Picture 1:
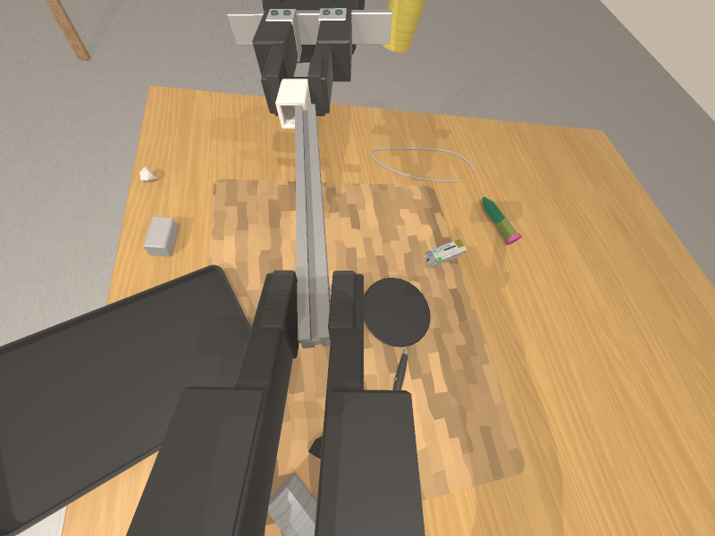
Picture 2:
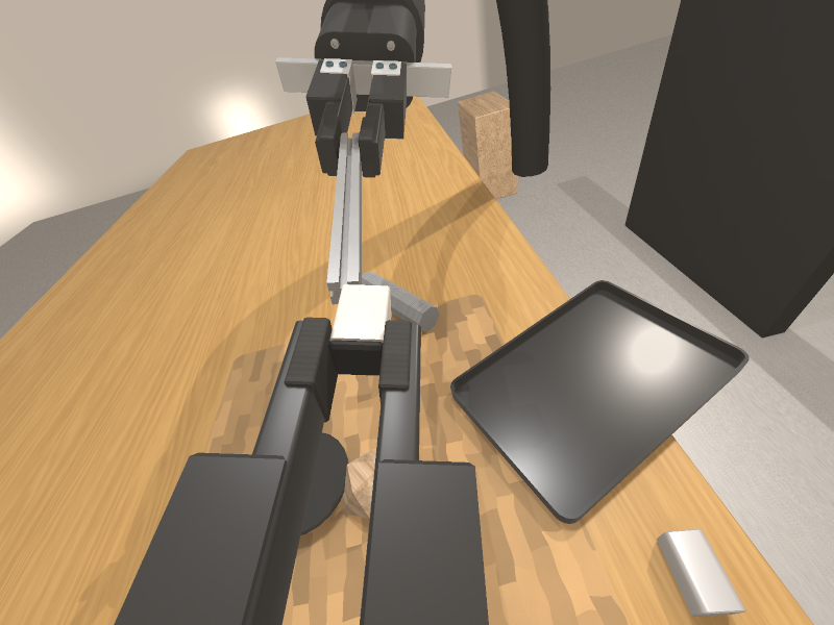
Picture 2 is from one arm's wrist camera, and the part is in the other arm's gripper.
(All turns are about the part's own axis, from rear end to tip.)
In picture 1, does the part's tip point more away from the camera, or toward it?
away
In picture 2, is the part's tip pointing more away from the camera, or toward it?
toward
